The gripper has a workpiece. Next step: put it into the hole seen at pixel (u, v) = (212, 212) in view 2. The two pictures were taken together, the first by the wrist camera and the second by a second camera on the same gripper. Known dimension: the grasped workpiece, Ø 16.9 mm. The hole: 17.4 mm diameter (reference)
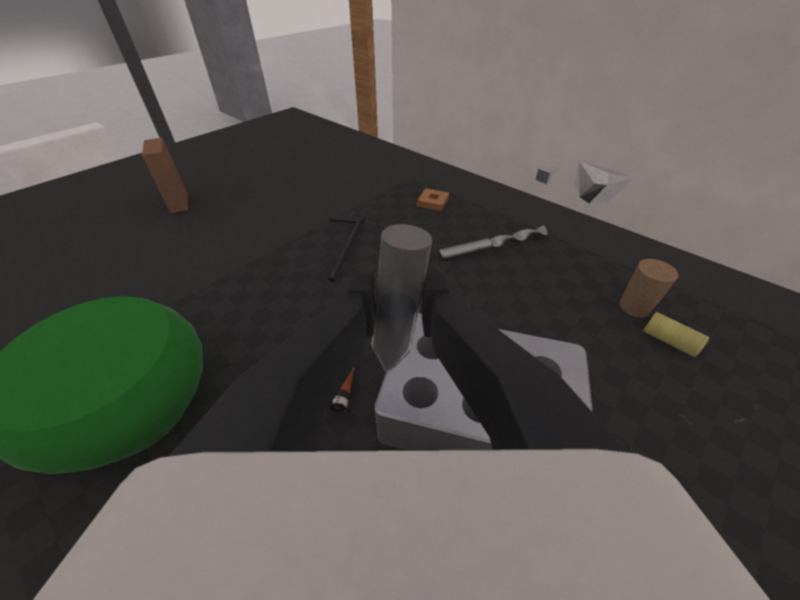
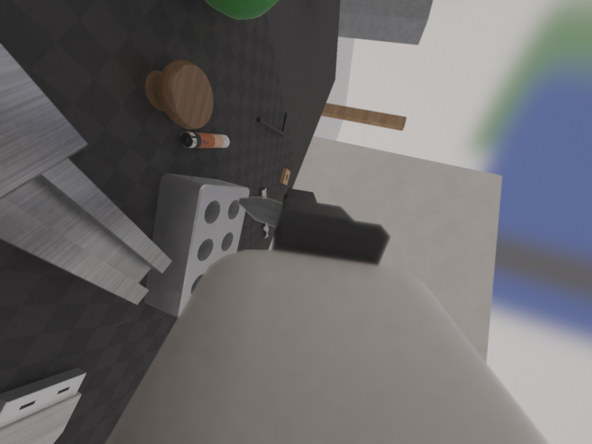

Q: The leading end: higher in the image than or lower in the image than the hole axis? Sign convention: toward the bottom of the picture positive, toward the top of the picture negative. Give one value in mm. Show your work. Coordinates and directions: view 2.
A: Leading end at [238, 200], hole at [212, 212]
Gap along the axis ≈ 20.7 mm
Pushed straight in, it lands at [212, 192]
Its miss has a component of 18.7 px toward the top of the picture
Scale that way ≈ 1.43 px/mm
Offset = 18.7 / 1.43 = 13.1 mm
Answer: -13.1
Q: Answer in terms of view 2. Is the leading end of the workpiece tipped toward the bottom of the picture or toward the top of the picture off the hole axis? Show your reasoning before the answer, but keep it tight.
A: Leading end at [238, 200]
20 mm back along its center line: [266, 210]
If it were straight, that would be at [266, 208]
The difference has a component of 1.6 px toward the bottom of the picture
At about 1.53 px/mm, that's 1.6 / 1.53 = 1.0 mm
Its rear end leans asin(1.0 / 20) = 3° that way, so its leading end points toward the top of the picture
Answer: up
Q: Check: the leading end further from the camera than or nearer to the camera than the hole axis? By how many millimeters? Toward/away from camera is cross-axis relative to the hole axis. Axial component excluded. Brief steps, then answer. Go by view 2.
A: View 2: leading end at [238, 200], hole at [212, 212]
View 1: leading end at [388, 368], hole at [420, 391]
Let g be the gap along the axis, d the offset away from view 2's camera, and s the offset downward in view 2
s ≈ -13.1 mm
In view 2 it looks 12.9 mm out along the axis: 0.84 g + 0.54 d + 0.03 s = 12.9
In view 1 it looks 9.0 mm out along the axis: 0.52 g + 0.79 d - 0.32 s = 9.0
Solving: g = 20.7 mm, d = -7.5 mm
Answer: nearer, 7.5 mm
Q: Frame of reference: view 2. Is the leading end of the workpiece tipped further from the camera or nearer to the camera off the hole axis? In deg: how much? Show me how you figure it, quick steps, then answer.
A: If it were straight, the workpiece would be seen about 62° from end-on
It's seen about 70° from end-on
Its rear end leans 70 - 62 = 8° further from the camera, so its leading end points nearer to the camera
Answer: nearer, 8°
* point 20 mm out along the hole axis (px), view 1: [422, 368]
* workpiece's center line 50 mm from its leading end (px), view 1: [401, 276]
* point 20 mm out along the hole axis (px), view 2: [237, 220]
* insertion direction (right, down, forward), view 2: [-0.94, -0.28, 0.21]
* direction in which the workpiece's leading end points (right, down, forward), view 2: [-0.94, -0.34, 0.07]
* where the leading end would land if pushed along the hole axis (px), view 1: [389, 393]
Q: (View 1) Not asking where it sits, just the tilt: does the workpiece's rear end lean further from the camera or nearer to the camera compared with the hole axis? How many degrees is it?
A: further, 6°
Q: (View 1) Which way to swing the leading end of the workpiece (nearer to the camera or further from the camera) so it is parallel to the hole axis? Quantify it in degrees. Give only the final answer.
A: further, 6°
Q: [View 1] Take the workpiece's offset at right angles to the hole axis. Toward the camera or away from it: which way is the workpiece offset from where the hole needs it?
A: Toward
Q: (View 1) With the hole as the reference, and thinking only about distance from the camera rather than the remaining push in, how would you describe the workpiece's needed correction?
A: Further from the camera
